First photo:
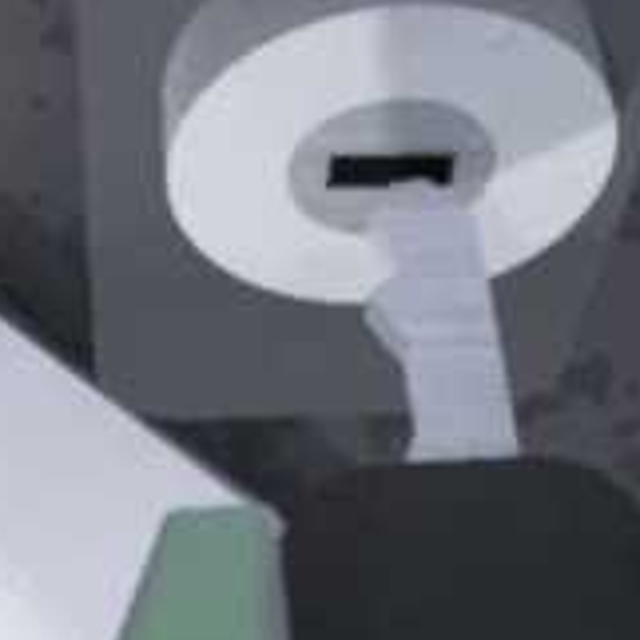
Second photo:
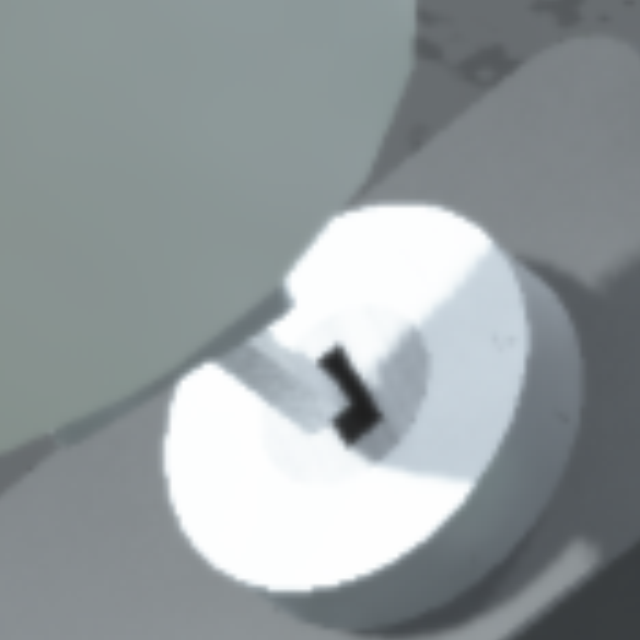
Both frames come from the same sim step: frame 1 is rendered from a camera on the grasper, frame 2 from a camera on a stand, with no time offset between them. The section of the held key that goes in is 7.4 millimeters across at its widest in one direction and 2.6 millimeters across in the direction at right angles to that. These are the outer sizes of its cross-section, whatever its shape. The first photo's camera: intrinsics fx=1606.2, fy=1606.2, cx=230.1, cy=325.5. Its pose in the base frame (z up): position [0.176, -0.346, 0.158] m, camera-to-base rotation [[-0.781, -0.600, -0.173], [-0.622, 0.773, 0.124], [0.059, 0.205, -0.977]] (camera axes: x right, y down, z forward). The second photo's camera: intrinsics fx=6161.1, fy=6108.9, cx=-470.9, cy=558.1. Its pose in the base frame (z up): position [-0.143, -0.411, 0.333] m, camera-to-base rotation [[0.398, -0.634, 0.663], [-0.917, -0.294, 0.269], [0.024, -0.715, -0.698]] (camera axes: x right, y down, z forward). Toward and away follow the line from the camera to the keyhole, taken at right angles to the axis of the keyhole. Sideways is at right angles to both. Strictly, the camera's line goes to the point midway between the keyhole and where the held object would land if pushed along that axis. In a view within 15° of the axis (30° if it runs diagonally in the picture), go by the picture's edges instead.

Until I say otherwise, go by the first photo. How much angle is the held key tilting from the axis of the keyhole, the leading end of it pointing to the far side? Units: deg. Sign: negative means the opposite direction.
0
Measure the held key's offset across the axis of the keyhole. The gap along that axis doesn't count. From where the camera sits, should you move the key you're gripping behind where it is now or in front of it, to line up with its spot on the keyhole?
In front
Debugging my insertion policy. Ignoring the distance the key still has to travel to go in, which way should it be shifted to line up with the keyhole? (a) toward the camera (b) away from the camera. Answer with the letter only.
a
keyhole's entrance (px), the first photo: (390, 170)
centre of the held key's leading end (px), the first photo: (408, 195)
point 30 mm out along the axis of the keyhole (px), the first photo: (454, 606)
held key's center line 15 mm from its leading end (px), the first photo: (439, 394)
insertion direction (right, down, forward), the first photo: [-0.05, -0.82, 0.57]
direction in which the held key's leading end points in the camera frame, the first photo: [-0.05, -0.82, 0.57]
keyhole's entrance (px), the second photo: (343, 395)
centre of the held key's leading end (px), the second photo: (328, 407)
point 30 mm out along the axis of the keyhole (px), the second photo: (81, 196)
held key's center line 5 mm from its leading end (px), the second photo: (286, 375)
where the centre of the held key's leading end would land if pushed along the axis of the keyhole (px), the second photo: (338, 415)
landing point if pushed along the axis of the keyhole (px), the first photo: (406, 180)
